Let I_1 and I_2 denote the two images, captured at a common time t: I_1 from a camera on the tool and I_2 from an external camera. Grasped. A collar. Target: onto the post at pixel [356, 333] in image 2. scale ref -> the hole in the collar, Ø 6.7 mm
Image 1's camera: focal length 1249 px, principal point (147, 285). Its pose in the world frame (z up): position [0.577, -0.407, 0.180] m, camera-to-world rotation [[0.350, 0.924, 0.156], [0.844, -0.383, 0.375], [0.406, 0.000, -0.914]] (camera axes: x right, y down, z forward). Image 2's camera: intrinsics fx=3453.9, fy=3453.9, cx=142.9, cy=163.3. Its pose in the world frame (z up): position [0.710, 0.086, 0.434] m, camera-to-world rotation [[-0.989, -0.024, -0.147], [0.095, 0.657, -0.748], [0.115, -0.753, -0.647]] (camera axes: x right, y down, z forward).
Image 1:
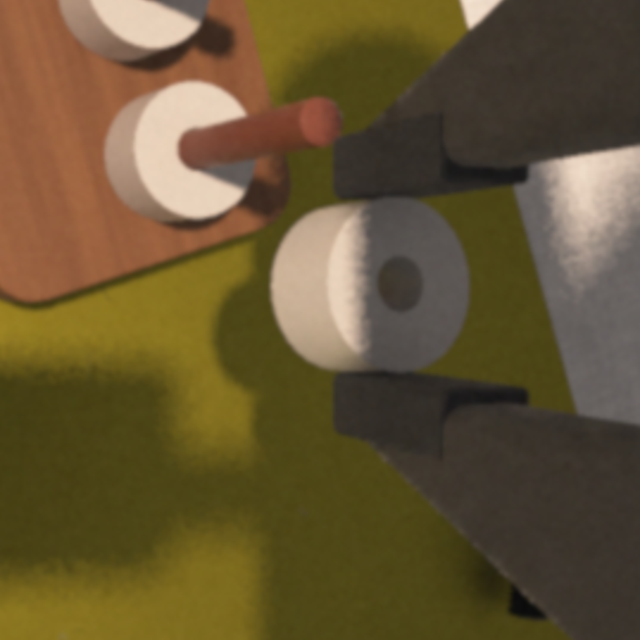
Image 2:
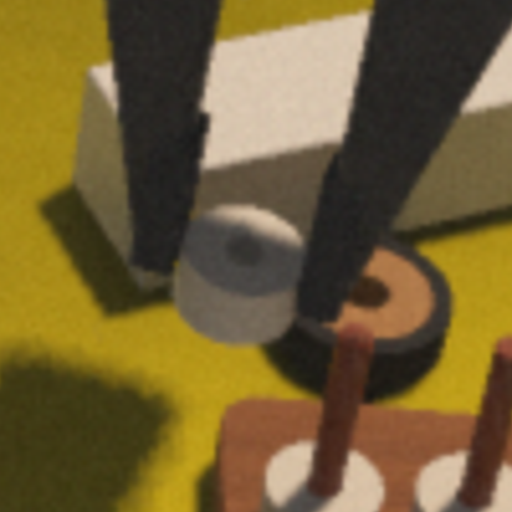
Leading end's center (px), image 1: (340, 288)
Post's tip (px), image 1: (323, 121)
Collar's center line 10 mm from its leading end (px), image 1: (389, 284)
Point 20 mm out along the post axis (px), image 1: (420, 99)
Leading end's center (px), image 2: (233, 301)
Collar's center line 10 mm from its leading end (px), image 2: (243, 259)
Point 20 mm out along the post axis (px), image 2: (375, 244)
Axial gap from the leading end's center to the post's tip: 1 mm
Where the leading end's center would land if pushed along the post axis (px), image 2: (232, 305)
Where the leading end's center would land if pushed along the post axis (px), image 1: (336, 288)
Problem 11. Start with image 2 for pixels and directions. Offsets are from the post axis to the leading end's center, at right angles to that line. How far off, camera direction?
1 mm too far from the camera.
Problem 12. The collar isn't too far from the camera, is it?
Yes, it is.
